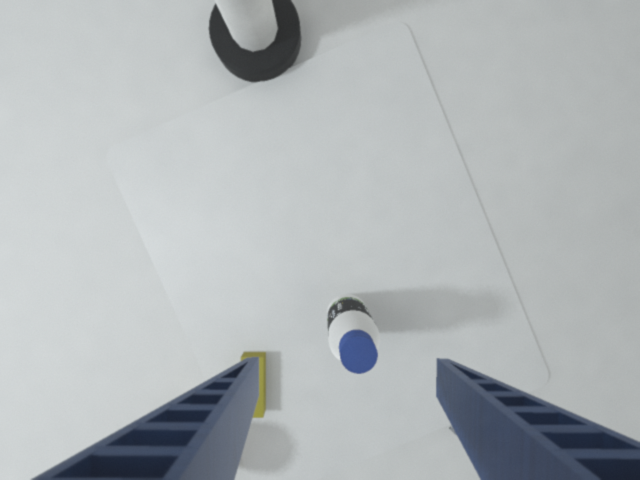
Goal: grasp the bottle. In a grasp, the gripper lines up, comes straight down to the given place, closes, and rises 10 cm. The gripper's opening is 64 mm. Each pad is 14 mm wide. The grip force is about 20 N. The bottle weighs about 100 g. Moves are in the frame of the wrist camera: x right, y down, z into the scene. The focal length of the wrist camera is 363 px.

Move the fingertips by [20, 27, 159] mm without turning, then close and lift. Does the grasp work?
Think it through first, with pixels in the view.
Open fingertips: [317, 335] and [398, 335]
Their height above the table: 97 mm
Way in: clear.
The fingers overlap it by 23 mm from their tips.
Width at the pads: 30 mm
Once gripped, the pads press on it about 25° from head-on.
Weight: about 100 g
Center of mass: [351, 328], 8 mm horizontally from the middle of where it's gripped
The pads can hold that.
Answer: Yes.
